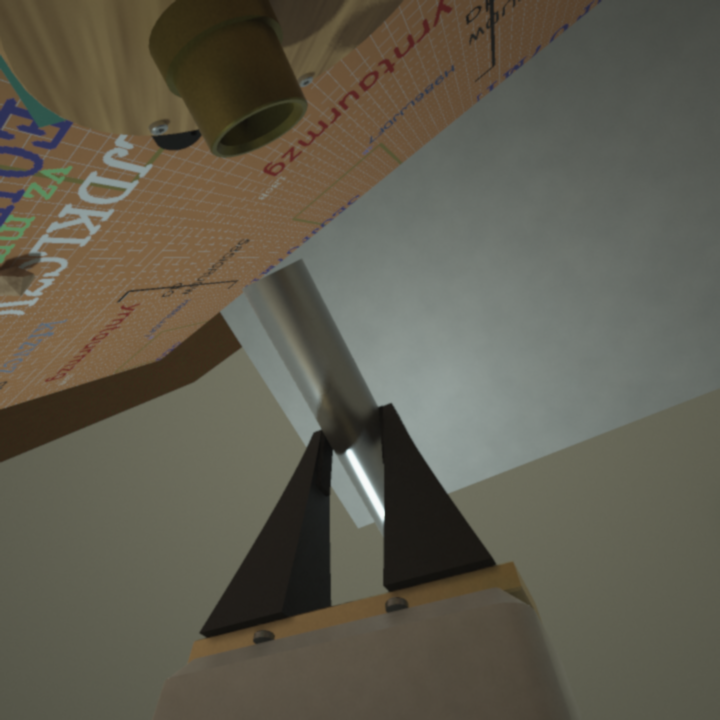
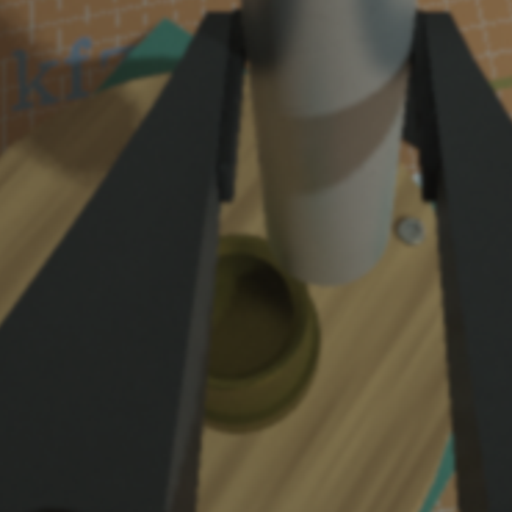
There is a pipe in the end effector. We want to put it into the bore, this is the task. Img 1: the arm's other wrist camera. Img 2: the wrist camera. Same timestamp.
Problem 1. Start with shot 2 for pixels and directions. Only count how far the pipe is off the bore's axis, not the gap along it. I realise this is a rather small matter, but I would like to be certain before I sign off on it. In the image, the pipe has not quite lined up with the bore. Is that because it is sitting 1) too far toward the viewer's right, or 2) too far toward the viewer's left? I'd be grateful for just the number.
1

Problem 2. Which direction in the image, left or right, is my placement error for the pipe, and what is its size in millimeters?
Right, 20 mm
